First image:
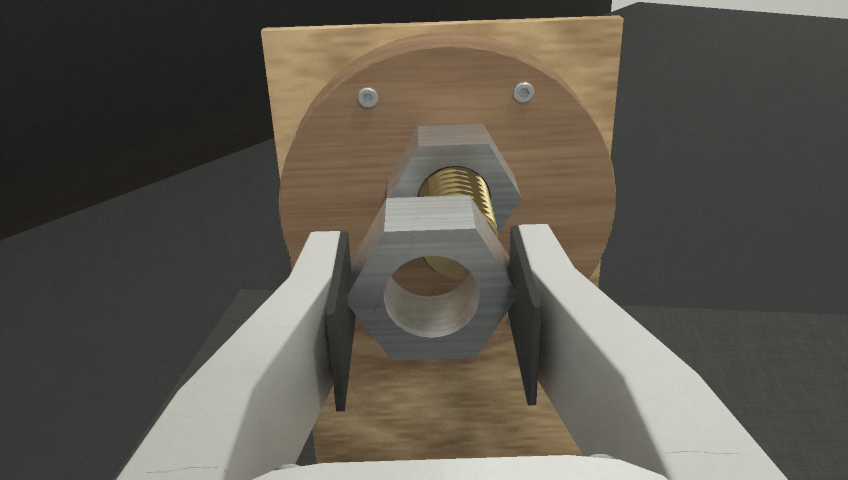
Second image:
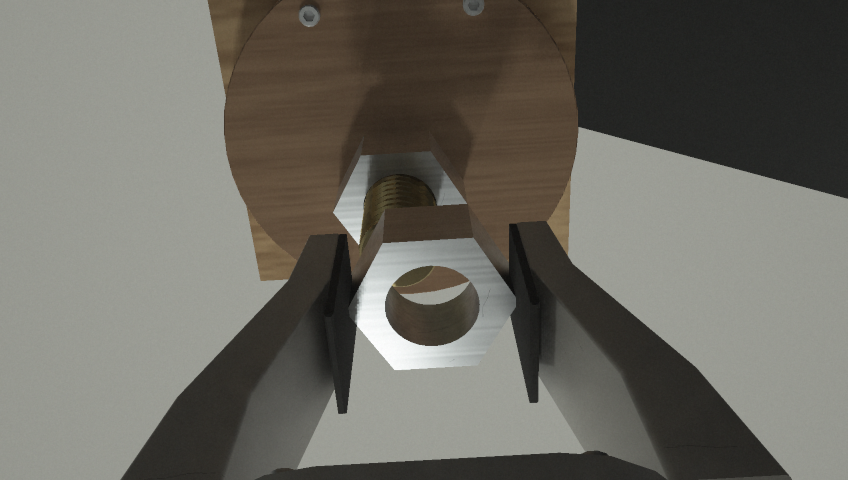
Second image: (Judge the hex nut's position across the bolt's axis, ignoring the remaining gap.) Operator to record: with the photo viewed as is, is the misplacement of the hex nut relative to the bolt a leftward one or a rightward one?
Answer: Rightward
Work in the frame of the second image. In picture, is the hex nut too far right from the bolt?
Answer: Yes
